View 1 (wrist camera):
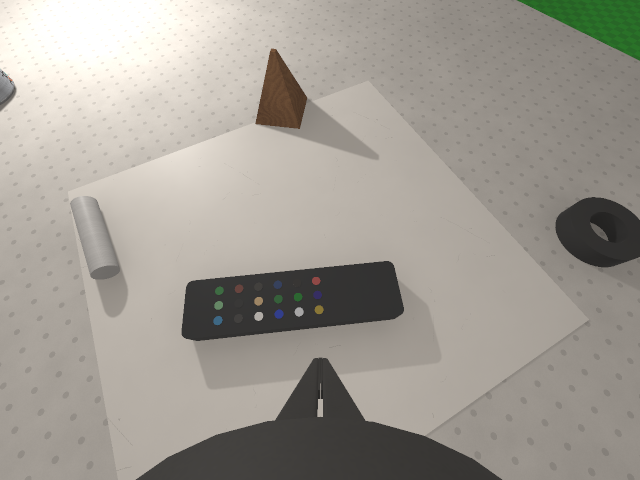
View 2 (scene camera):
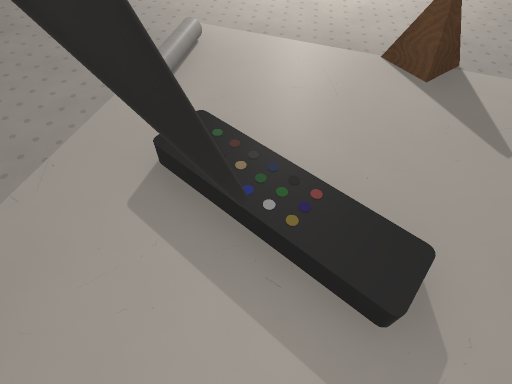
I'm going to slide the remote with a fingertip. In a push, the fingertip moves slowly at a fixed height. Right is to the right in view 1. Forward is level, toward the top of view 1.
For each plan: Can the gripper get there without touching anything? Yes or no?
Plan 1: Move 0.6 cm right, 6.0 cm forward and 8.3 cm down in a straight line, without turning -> No
